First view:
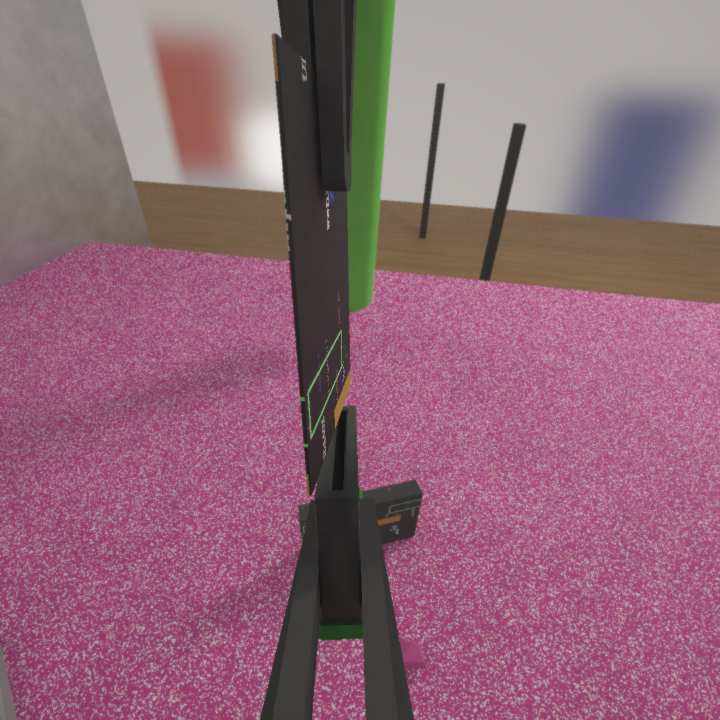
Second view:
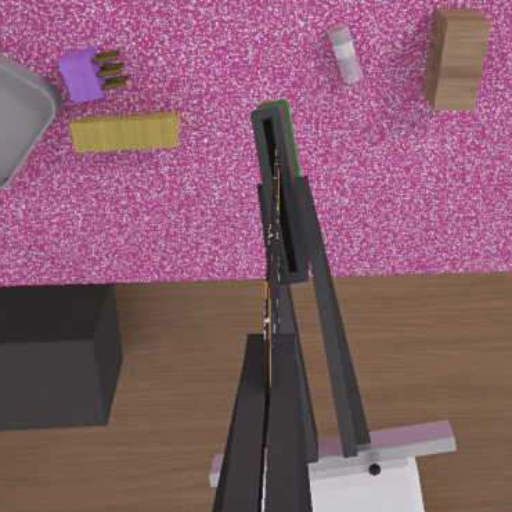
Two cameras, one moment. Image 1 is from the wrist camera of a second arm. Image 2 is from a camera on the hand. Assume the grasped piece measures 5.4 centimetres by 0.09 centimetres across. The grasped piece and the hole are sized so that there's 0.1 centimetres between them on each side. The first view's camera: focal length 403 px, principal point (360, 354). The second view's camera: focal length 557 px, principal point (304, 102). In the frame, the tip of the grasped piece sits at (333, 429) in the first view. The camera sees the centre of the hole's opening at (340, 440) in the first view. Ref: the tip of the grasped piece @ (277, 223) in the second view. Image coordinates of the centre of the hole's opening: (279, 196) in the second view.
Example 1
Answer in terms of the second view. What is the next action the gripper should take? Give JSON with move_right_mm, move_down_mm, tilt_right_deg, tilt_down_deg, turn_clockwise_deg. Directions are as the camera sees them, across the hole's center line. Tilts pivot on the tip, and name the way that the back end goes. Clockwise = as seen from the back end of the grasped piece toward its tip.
{"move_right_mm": 0.2, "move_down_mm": -7.8, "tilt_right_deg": -3, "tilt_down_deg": -11, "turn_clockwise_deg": -10}
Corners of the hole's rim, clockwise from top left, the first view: (338, 409), (346, 409), (343, 488), (331, 489)
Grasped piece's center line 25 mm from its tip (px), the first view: (330, 350)
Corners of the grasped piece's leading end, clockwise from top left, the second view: (275, 153), (278, 153), (279, 289), (277, 289)
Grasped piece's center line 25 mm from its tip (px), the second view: (275, 261)
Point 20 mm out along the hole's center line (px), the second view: (275, 210)
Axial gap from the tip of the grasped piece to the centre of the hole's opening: 7.1 mm
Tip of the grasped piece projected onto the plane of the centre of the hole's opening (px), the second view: (279, 218)
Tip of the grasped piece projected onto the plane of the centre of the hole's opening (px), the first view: (334, 451)

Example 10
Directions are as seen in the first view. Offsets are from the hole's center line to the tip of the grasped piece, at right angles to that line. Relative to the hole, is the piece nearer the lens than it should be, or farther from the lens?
Nearer

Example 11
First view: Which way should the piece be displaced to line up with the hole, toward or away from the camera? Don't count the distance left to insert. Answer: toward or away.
away
